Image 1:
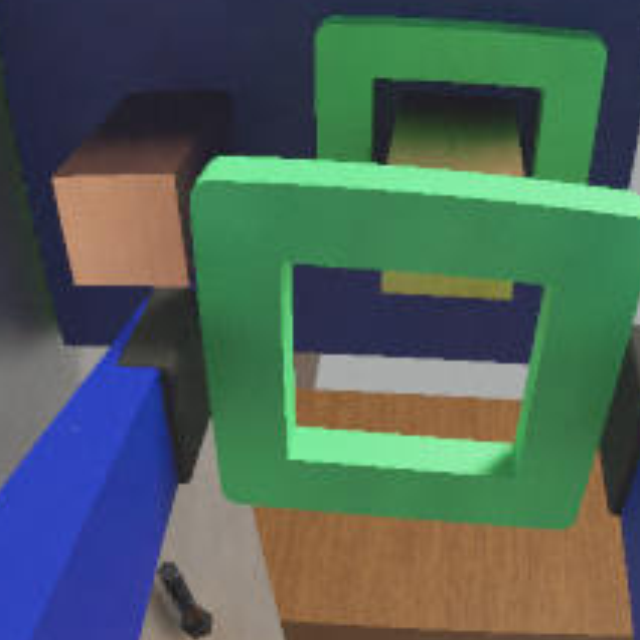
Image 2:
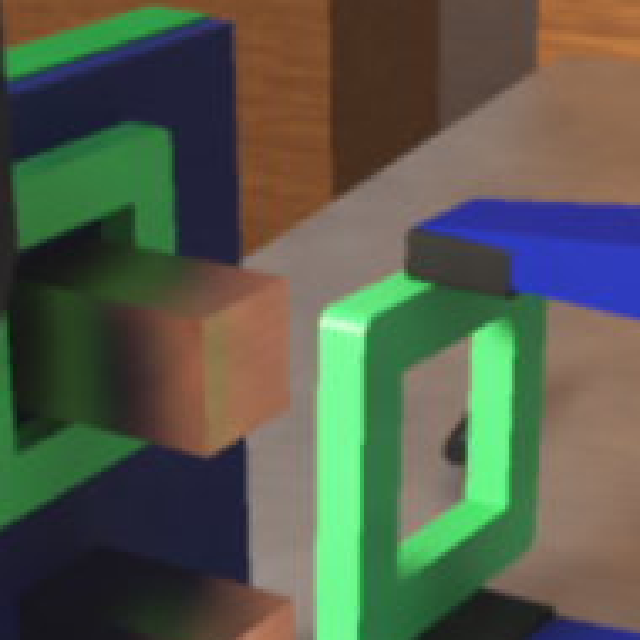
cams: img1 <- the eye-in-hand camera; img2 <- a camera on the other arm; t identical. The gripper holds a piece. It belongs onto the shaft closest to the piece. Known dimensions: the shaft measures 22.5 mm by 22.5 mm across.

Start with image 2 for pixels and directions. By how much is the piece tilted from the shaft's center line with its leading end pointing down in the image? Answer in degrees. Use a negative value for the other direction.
0
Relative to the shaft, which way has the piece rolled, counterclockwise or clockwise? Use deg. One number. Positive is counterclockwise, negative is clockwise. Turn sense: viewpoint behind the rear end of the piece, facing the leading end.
-2
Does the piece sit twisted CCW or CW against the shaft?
It sits twisted 2° CW.
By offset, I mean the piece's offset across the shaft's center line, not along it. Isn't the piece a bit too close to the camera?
No
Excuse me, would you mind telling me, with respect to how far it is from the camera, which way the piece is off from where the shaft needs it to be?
Too far from the camera
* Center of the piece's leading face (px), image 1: [411, 347]
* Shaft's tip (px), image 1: [450, 240]
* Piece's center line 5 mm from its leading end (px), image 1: [409, 369]
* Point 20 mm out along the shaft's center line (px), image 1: [448, 306]
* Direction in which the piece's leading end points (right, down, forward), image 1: [0.01, -0.70, 0.72]
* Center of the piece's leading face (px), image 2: [416, 434]
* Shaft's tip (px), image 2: [247, 366]
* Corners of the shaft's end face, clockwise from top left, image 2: [202, 320], [286, 277], [289, 408], [208, 457]
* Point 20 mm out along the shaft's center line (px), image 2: [357, 391]
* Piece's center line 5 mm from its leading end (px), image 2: [445, 441]
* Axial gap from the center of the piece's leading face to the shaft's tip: 30.4 mm
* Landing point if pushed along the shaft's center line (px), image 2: [249, 394]
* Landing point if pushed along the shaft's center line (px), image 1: [421, 239]
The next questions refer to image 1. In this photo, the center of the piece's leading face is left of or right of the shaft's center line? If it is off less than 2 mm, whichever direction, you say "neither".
Left
